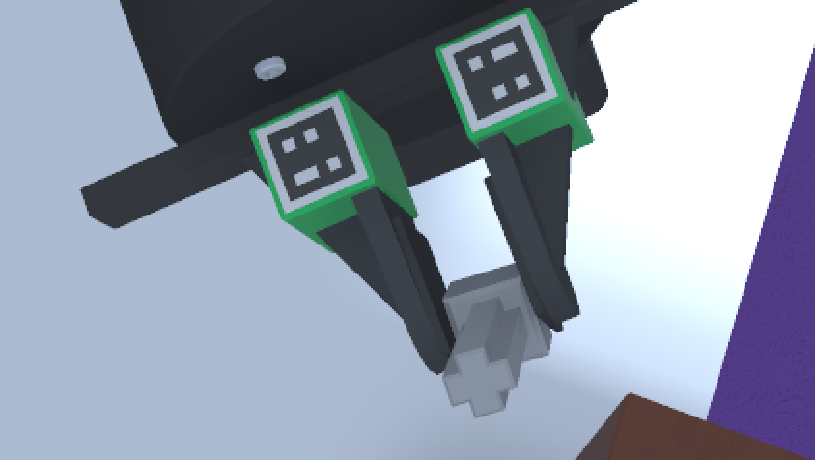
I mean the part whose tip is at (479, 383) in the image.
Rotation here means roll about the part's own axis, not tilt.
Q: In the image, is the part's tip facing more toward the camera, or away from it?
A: Toward
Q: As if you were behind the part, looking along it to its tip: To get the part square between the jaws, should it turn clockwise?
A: Yes
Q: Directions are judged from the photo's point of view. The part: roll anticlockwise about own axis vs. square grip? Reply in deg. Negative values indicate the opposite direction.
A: -6
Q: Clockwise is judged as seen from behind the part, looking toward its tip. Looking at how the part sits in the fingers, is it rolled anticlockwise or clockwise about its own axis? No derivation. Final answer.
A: Anticlockwise
